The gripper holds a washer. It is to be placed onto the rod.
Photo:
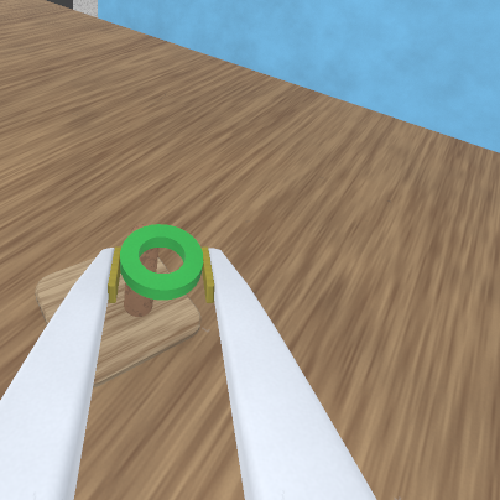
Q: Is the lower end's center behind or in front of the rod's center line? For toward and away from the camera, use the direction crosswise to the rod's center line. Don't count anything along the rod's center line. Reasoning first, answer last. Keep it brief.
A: Lower end at (161, 265), rod at (144, 232)
Gap along the axis ≈ 0.8 mm
Pushed straight on, it lands at (160, 266)
Its miss has a component of 32.5 px toward the viewer
Scale that way ≈ 2.17 px/mm
Offset = 32.5 / 2.17 = 15.0 mm
Answer: In front

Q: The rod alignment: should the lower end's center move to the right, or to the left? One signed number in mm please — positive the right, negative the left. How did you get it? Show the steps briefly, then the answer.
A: Lower end at (161, 265), rod at (144, 232)
Gap along the axis ≈ 0.8 mm
Pushed straight on, it lands at (160, 266)
Its miss has a component of 19.3 px to the right
Scale that way ≈ 2.96 px/mm
Offset = 19.3 / 2.96 = 6.5 mm
Answer: -6.5

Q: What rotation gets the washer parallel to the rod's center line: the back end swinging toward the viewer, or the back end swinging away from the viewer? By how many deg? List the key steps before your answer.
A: If it were straight, the washer would be seen about 44° from end-on
It's seen about 41° from end-on
Its back end leans 44 - 41 = 3° toward the viewer, so its lower end points away from the viewer
Answer: 3° away

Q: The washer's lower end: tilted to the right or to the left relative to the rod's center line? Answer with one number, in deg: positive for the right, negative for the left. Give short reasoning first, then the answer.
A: Lower end at (161, 265)
10 mm back along its center line: (163, 242)
If it were straight, that would be at (163, 241)
The difference has a component of 0.5 px to the left
At about 3.21 px/mm, that's 0.5 / 3.21 = 0.2 mm
Its back end leans asin(0.2 / 10) = 1° that way, so its lower end points to the right
Answer: 1

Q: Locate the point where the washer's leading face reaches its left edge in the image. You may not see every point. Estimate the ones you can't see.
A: (120, 261)

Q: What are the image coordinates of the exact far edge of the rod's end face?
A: (146, 224)

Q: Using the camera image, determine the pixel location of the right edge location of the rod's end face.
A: (157, 233)

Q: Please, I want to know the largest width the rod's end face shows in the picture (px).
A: 25

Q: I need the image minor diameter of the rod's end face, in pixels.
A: 17

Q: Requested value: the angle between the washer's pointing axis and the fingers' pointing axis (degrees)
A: 76

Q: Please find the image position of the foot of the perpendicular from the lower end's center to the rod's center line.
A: (145, 230)
